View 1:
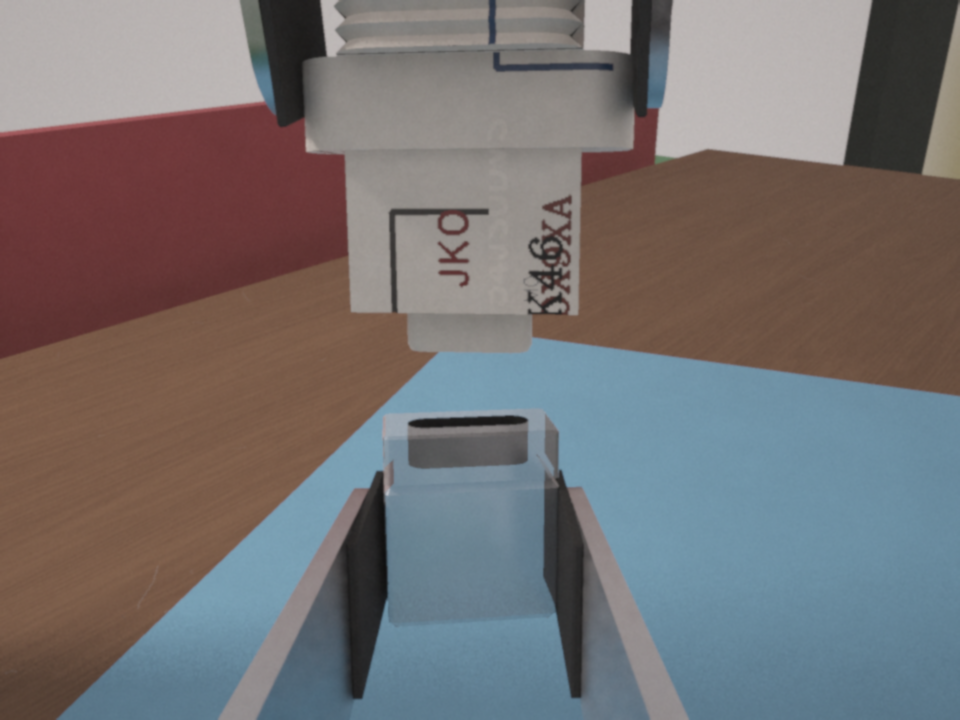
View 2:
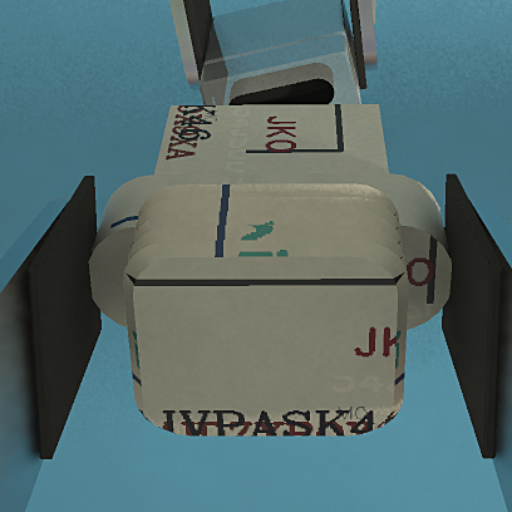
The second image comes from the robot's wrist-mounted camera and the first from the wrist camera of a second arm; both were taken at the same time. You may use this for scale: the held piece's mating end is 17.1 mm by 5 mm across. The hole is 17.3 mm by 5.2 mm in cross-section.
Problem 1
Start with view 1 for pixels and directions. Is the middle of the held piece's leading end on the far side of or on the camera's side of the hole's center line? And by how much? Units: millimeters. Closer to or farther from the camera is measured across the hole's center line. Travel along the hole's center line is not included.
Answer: Camera's side, 2 mm

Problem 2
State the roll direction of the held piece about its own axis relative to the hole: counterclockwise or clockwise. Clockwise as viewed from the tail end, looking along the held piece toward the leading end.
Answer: Clockwise
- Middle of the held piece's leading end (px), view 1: (469, 349)
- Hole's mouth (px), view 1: (468, 421)
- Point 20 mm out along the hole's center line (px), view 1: (467, 281)
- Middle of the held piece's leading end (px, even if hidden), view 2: (276, 124)
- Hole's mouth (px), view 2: (281, 101)
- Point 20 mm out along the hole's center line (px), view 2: (278, 166)
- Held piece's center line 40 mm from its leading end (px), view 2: (269, 294)
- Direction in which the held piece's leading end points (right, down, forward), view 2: [0.02, -0.43, 0.90]
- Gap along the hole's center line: 11 mm
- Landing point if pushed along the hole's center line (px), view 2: (277, 90)
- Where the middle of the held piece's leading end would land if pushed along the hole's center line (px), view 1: (470, 425)

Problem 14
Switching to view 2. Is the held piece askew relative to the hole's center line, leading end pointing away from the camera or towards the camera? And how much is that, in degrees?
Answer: 0°
